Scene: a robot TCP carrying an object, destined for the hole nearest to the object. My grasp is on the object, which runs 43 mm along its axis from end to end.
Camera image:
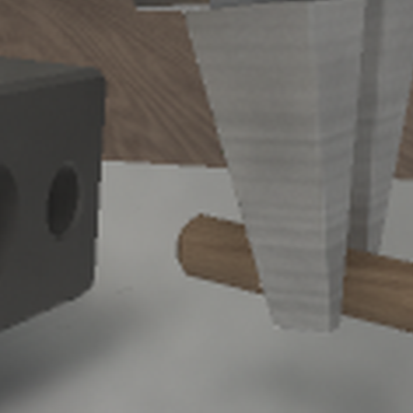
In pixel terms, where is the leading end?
(185, 242)
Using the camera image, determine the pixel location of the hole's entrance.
(66, 201)
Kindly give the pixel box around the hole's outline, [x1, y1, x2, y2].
[49, 165, 82, 237]
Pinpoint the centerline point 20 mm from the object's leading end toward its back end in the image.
(299, 270)
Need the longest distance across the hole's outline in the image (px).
72
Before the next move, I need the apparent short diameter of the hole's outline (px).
31
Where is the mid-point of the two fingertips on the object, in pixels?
(322, 320)
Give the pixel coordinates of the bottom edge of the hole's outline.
(60, 237)
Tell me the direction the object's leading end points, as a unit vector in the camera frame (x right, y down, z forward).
[-0.80, -0.14, 0.59]
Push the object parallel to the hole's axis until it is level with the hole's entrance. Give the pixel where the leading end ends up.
(66, 221)
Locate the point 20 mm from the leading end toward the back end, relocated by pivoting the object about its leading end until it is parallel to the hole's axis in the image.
(303, 263)
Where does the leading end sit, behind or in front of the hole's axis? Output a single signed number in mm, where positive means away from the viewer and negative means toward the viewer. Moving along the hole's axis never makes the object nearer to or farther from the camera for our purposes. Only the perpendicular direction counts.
+1.5
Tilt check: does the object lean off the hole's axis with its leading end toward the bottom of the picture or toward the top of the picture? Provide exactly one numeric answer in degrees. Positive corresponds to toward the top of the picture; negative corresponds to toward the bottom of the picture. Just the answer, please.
+3
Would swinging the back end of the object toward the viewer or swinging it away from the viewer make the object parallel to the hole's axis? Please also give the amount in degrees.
3° away
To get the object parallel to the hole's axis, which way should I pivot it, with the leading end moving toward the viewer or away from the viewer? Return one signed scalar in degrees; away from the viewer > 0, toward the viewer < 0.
-3
